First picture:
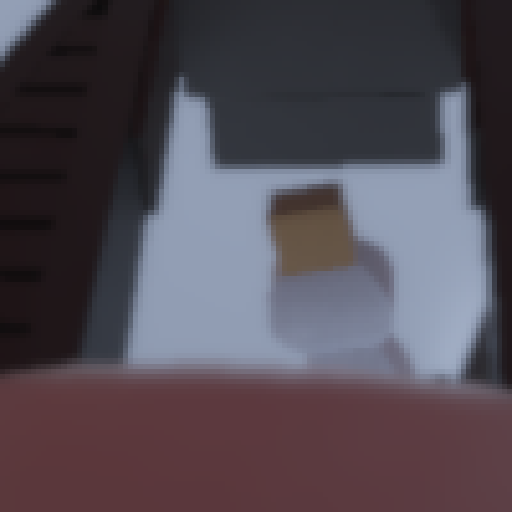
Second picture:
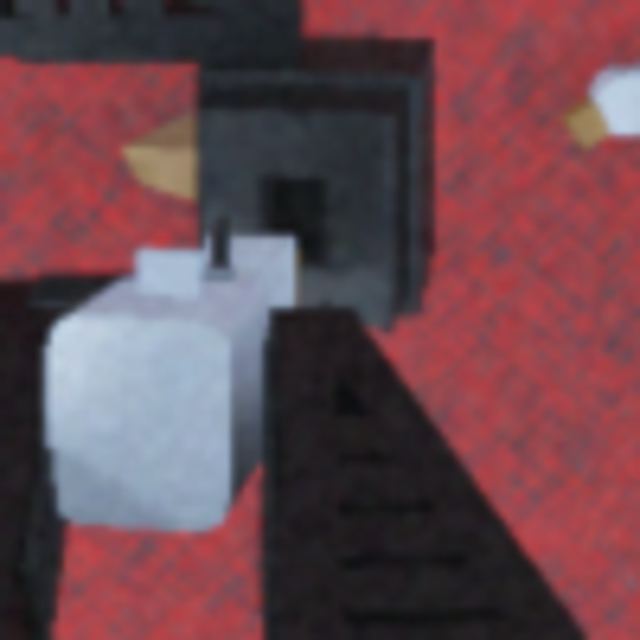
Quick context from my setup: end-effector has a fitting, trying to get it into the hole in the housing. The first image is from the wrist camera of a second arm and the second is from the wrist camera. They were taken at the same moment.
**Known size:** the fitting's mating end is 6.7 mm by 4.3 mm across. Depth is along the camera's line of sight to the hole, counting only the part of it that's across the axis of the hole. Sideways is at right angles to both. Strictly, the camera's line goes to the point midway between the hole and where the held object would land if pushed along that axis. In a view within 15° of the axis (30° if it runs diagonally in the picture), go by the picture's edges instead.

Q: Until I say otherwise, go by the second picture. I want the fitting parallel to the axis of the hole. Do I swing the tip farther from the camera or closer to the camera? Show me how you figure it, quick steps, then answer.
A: Tip at [272, 287]
30 mm back along its center line: [202, 359]
If it were straight, that would be at [200, 430]
The difference has a component of 61.7 px closer to the camera
At about 13.39 px/mm, that's 61.7 / 13.39 = 4.6 mm
Its tail end leans asin(4.6 / 30) = 9° that way, so its tip points farther from the camera
=> closer
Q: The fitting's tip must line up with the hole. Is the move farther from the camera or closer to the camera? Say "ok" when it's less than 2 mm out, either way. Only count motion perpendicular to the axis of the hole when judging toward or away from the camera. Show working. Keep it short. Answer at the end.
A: The second picture: tip at [272, 287], hole at [293, 222]
The first picture: tip at [303, 198], hole at [332, 118]
Let g be the gap along the axis, d the offset away from the second picture's camera, and s the offset to the right in the second picture
s ≈ 0.9 mm
In the second picture it looks 5.5 mm out along the axis: 0.33 g + 0.94 d - 0.01 s = 5.5
In the first picture it looks 7.0 mm out along the axis: 0.86 g + 0.19 d - 0.48 s = 7.0
Solving: g = 8.0 mm, d = 3.1 mm
=> closer
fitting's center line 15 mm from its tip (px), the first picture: [341, 327]
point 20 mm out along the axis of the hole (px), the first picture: [345, 300]
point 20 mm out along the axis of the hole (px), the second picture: [252, 300]
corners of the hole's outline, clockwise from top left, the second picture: [262, 177], [323, 180], [324, 265], [263, 263]
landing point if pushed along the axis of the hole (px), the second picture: [288, 256]
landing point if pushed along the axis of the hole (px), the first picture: [297, 121]
